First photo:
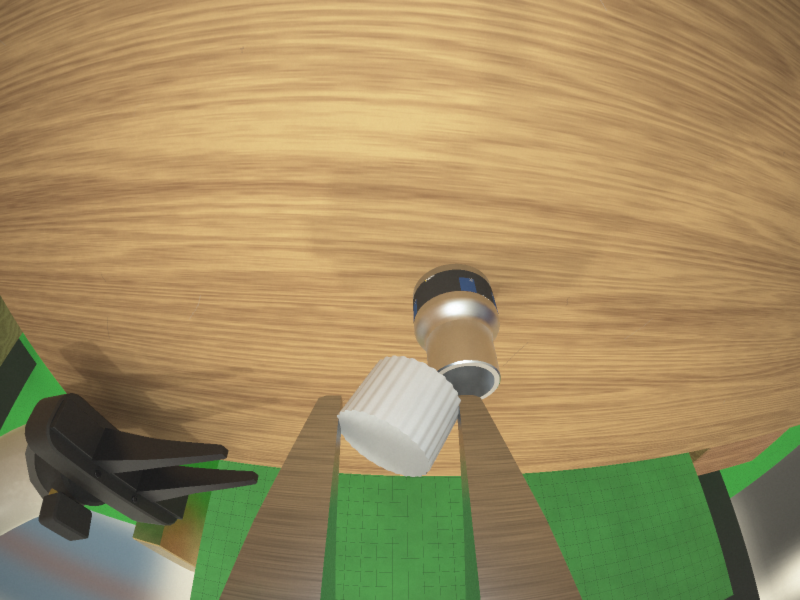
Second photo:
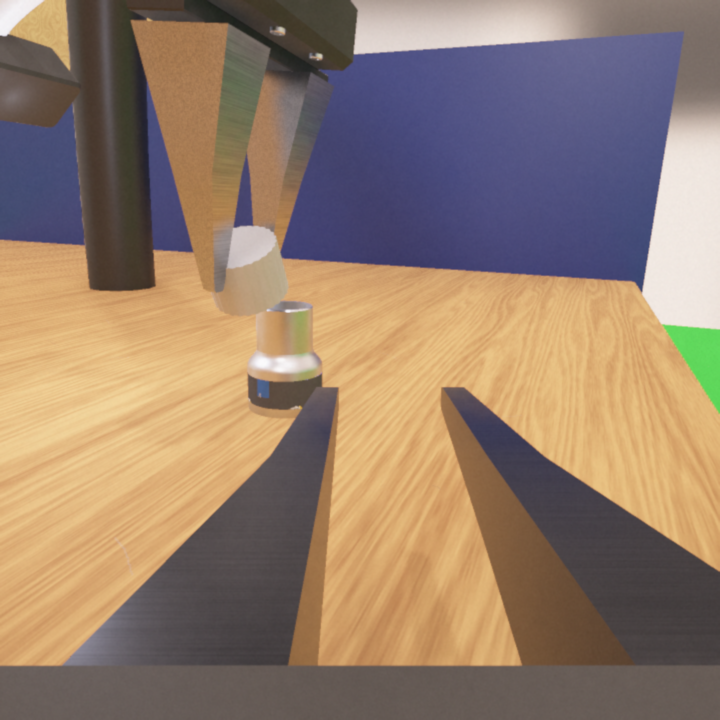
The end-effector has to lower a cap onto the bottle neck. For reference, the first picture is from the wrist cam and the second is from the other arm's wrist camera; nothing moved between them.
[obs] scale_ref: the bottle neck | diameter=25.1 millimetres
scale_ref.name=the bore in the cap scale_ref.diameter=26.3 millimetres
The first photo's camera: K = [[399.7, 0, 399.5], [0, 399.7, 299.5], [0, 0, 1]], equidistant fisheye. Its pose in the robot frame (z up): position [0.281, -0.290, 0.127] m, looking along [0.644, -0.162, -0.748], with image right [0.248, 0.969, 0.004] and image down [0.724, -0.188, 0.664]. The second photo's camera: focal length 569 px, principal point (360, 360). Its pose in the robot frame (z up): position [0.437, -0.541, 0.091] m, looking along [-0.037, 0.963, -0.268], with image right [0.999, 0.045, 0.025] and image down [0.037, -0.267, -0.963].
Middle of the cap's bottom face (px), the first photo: (416, 391)
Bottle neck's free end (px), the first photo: (465, 384)
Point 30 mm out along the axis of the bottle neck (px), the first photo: (475, 463)
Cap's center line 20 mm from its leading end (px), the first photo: (385, 440)
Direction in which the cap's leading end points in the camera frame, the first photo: [0.47, -0.58, 0.67]
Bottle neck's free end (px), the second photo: (284, 305)
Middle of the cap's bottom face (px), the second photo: (251, 292)
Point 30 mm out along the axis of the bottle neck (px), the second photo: (283, 235)
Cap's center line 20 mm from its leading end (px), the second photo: (238, 251)
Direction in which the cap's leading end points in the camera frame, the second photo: [0.13, 0.73, 0.67]
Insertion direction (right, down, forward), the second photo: [-0.03, 0.96, 0.27]
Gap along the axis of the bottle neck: 7 mm
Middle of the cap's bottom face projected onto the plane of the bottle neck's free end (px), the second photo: (252, 310)
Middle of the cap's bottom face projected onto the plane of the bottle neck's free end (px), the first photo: (415, 373)
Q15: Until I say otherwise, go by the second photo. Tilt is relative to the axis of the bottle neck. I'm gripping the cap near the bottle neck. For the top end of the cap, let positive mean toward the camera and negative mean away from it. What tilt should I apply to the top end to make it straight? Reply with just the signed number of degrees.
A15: -26
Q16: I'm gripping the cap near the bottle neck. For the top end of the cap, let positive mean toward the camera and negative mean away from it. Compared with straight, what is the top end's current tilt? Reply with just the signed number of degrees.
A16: 26
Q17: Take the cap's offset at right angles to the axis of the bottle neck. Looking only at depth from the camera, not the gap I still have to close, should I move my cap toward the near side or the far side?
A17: Toward the far side.
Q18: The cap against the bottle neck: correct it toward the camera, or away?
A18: away
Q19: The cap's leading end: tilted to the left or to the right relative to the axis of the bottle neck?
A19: Right
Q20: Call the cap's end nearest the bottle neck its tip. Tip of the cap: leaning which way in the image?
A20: Right
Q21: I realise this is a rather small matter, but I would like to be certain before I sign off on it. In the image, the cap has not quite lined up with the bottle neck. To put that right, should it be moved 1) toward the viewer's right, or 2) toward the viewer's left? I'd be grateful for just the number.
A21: 1
